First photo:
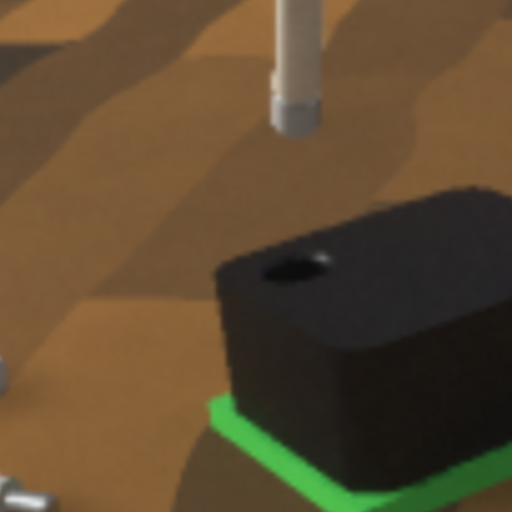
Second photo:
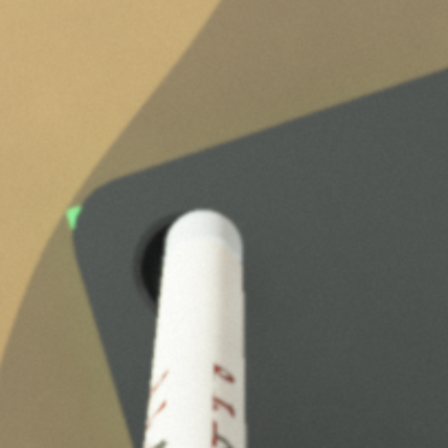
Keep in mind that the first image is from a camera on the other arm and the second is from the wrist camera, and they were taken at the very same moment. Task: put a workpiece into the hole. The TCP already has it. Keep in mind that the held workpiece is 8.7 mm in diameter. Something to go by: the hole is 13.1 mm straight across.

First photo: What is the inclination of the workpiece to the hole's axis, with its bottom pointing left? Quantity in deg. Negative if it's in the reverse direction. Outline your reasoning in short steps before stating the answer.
Bottom at (297, 126)
20 mm back along its center line: (298, 46)
If it were straight, that would be at (287, 26)
The difference has a component of 9.1 px right
At about 5.43 px/mm, that's 9.1 / 5.43 = 1.7 mm
Its back end leans asin(1.7 / 20) = 5° that way, so its bottom points left
Answer: 5
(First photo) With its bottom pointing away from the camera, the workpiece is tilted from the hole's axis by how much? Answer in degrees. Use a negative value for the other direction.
25
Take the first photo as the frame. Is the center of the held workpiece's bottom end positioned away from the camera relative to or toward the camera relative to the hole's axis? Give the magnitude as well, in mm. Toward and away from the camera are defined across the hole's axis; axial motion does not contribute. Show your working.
Bottom at (297, 126), hole at (296, 267)
Gap along the axis ≈ 28.6 mm
Pushed straight in, it lands at (312, 262)
Its miss has a component of 2.8 px away from the camera
Scale that way ≈ 1.87 px/mm
Offset = 2.8 / 1.87 = 1.5 mm
Answer: Away, 1.5 mm
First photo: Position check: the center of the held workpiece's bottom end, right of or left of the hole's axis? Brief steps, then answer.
Bottom at (297, 126), hole at (296, 267)
Gap along the axis ≈ 28.6 mm
Pushed straight in, it lands at (312, 262)
Its miss has a component of 16.4 px right
Scale that way ≈ 5.06 px/mm
Offset = 16.4 / 5.06 = 3.2 mm
Answer: Right
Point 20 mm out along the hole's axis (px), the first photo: (285, 172)
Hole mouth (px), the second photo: (187, 267)
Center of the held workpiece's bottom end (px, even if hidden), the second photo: (204, 243)
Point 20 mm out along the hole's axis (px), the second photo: (179, 257)
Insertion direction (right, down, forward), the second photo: [0.10, 0.30, 0.95]
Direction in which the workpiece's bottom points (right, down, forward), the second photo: [0.08, -0.14, 0.99]
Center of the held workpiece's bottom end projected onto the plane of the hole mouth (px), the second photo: (213, 261)
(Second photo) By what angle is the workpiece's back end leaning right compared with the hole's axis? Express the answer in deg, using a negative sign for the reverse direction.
1
